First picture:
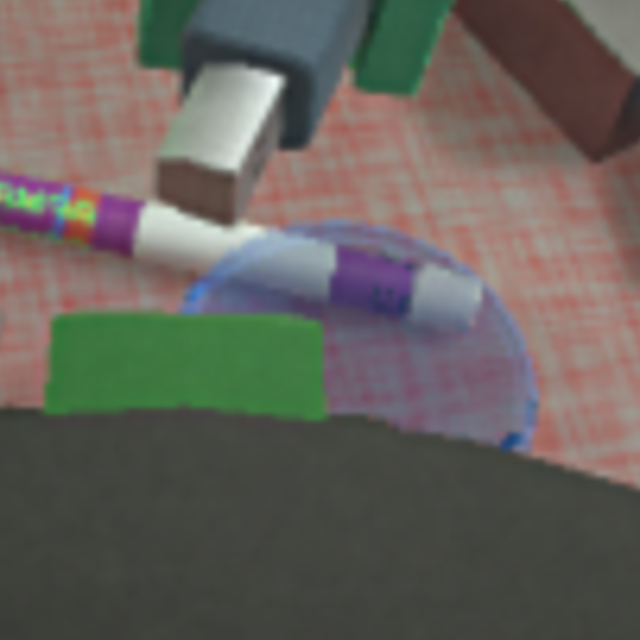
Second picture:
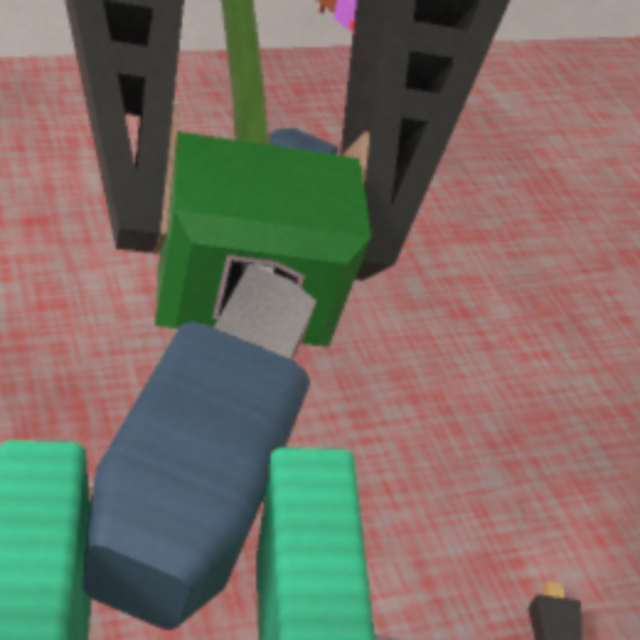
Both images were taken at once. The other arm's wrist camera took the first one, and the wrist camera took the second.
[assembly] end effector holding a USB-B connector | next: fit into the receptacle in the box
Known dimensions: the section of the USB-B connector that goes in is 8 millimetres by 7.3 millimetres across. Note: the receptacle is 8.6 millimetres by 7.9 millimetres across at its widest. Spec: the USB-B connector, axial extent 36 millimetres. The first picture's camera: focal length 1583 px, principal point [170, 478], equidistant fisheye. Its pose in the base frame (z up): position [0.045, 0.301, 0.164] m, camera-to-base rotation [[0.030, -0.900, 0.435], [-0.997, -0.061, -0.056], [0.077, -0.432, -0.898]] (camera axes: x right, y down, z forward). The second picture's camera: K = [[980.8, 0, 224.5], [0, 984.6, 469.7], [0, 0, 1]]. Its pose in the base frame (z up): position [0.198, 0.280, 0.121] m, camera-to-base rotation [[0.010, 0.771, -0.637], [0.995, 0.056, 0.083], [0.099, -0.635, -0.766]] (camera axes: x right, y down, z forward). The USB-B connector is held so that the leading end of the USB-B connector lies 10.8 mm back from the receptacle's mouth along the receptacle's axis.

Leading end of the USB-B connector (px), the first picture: [194, 191]
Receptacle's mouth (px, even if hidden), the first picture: [186, 352]
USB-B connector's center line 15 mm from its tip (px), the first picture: [255, 72]
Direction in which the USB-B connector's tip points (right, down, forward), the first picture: [-0.37, 0.82, -0.44]
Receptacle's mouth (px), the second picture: [258, 292]
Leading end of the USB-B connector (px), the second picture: [275, 306]
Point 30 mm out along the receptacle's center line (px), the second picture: [266, 515]
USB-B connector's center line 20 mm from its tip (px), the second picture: [204, 447]
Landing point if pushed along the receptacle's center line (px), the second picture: [272, 233]
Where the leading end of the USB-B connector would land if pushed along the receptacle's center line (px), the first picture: [192, 293]
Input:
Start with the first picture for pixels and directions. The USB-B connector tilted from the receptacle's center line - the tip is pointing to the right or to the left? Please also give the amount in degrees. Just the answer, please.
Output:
21° left
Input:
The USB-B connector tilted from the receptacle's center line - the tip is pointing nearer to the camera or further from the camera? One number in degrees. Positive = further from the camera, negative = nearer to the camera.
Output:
1
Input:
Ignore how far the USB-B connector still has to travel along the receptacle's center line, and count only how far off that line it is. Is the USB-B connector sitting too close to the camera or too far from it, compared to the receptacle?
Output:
Too close
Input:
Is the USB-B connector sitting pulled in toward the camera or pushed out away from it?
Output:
Pulled in toward the camera, 9 mm.
